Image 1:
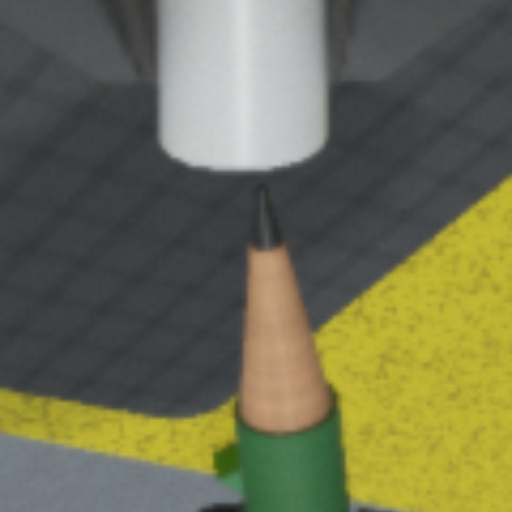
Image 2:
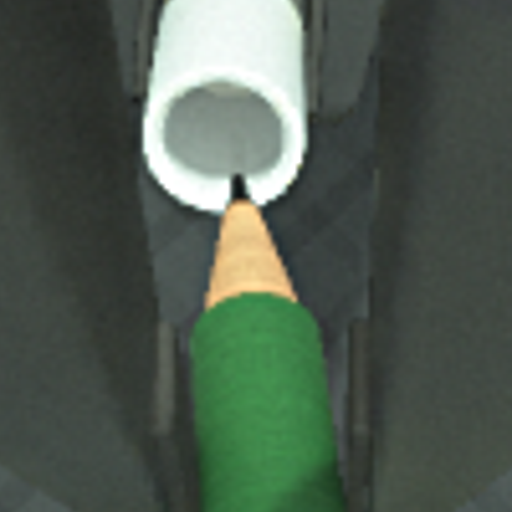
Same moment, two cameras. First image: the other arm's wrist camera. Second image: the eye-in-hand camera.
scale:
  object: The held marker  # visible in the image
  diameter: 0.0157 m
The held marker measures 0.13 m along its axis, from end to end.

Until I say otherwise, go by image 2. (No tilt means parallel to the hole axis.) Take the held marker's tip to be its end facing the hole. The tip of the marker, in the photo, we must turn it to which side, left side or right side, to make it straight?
right

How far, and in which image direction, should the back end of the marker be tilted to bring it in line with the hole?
6° to the left

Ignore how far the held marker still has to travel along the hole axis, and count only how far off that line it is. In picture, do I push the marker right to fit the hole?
No

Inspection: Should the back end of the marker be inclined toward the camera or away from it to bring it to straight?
The back end should be inclined 3° toward the camera.

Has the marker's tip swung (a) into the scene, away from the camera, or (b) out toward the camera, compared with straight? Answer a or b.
b

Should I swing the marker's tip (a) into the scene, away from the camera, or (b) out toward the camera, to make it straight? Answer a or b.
a
